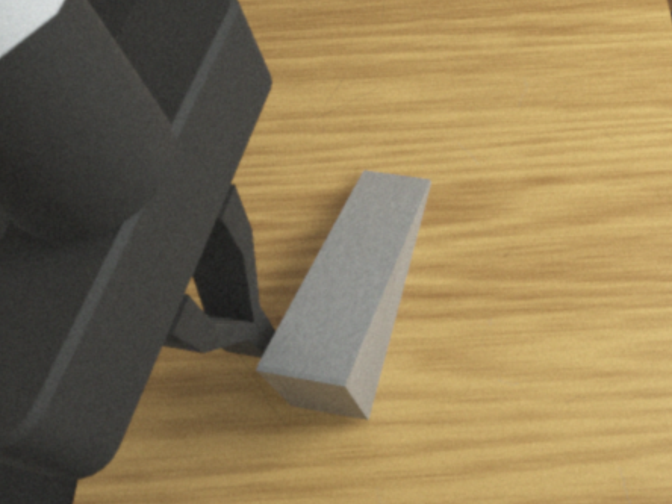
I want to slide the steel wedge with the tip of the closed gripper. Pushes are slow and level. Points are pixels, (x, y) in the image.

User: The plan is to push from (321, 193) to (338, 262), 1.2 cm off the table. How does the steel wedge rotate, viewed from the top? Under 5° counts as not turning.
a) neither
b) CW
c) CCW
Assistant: b
